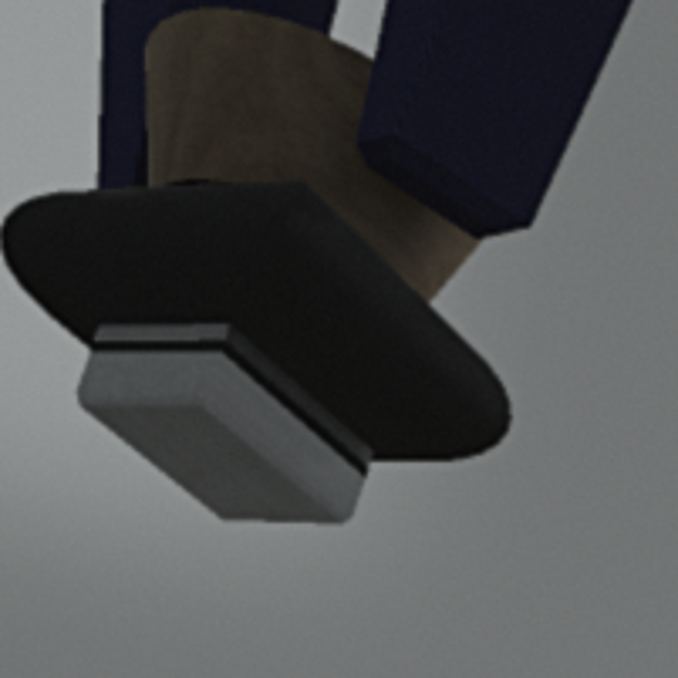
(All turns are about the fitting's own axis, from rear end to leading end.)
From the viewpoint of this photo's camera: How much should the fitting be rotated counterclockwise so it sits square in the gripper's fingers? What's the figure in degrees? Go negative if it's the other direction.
10
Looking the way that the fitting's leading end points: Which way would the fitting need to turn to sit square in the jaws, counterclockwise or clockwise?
Clockwise
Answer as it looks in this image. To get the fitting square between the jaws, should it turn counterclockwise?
Yes
